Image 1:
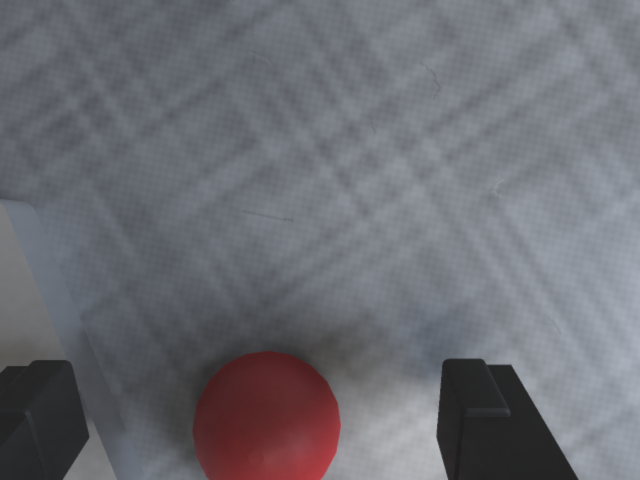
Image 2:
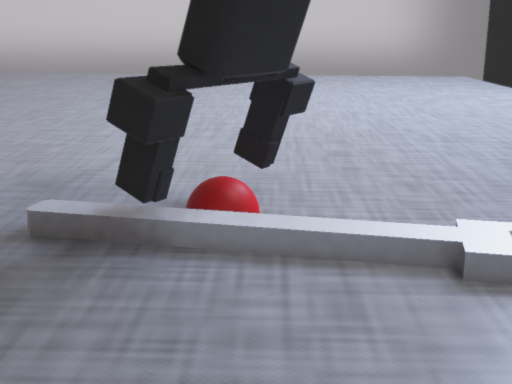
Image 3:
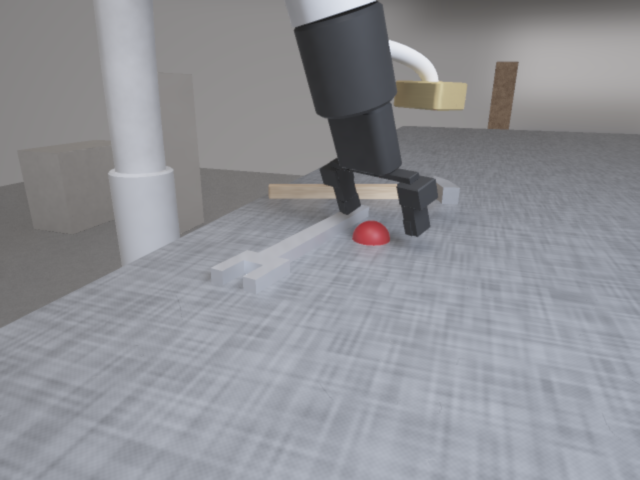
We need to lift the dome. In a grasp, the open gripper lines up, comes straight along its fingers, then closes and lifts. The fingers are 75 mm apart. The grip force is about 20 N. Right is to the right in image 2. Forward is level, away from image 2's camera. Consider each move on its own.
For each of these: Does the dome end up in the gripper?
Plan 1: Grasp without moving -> No
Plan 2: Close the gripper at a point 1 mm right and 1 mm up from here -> No
